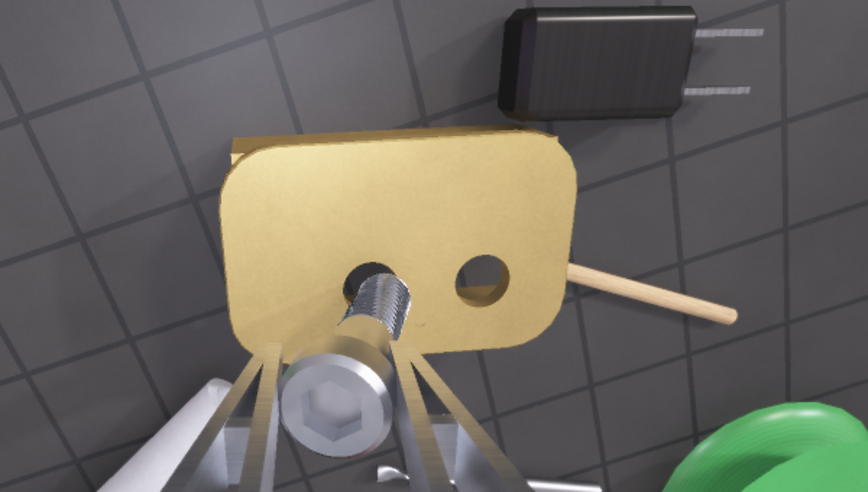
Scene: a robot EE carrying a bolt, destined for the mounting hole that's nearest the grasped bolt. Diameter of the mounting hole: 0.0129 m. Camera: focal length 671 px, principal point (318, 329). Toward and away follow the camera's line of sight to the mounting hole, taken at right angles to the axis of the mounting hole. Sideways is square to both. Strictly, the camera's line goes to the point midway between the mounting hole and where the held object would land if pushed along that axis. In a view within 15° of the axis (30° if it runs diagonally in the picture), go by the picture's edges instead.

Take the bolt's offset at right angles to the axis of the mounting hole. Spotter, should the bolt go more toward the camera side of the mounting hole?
Yes
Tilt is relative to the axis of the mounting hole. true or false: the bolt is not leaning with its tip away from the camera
false
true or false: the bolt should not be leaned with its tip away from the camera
true
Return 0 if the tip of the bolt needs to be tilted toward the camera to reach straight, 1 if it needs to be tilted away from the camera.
0
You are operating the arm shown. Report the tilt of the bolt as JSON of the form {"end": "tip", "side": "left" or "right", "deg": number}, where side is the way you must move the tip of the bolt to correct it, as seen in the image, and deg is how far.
{"end": "tip", "side": "left", "deg": 17.7}
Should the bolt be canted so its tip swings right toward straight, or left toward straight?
Left
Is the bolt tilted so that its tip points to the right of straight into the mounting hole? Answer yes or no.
yes
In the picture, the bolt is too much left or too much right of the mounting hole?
Too much right
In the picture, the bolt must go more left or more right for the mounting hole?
More left
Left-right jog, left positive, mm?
1.9 mm
